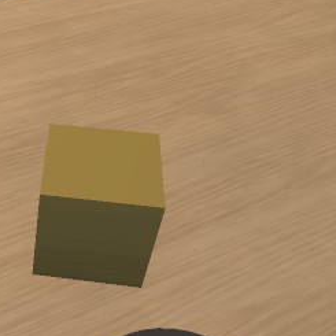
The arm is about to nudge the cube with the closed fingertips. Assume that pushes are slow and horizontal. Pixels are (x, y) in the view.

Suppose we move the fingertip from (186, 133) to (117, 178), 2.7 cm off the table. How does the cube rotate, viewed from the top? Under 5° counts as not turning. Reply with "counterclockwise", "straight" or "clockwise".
clockwise
